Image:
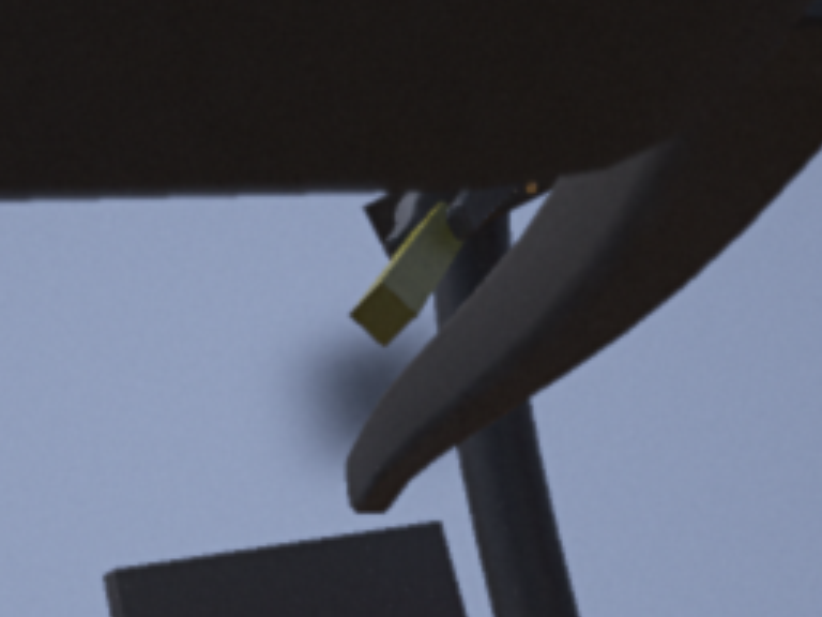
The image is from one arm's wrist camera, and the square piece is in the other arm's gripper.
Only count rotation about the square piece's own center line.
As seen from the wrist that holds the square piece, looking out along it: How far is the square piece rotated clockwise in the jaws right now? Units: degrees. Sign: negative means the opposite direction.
+19.9

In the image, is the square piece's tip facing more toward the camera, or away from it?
toward

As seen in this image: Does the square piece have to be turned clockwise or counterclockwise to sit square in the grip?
clockwise
